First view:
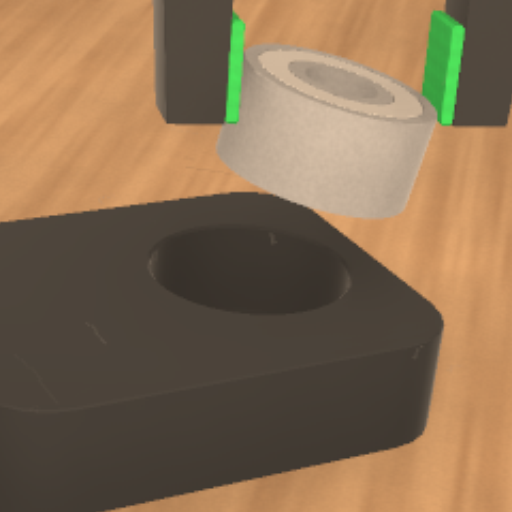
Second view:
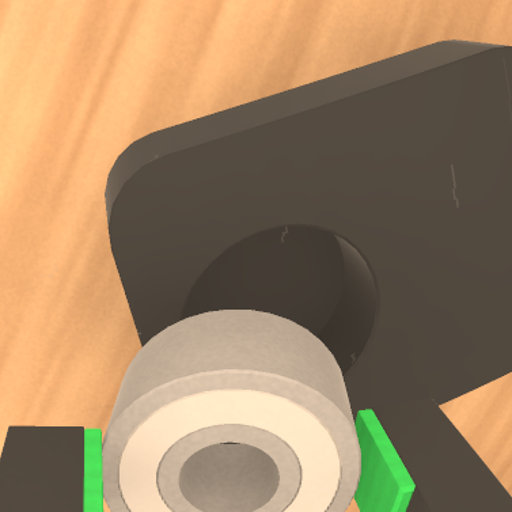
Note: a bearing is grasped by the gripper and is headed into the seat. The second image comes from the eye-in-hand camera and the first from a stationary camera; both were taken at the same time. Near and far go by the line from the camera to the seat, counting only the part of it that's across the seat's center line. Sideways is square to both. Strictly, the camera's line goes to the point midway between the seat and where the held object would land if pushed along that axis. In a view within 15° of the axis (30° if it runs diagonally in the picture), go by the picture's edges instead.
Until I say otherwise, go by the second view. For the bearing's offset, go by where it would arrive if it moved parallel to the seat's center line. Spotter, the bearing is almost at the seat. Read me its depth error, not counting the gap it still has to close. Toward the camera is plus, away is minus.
-1.2 mm
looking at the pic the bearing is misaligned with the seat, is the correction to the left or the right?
to the right
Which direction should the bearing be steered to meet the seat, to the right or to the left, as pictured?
It should be steered to the right.
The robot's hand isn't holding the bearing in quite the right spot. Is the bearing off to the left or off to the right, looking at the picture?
It's off to the left.
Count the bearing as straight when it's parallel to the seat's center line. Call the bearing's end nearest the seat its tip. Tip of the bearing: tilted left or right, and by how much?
Right by 11°
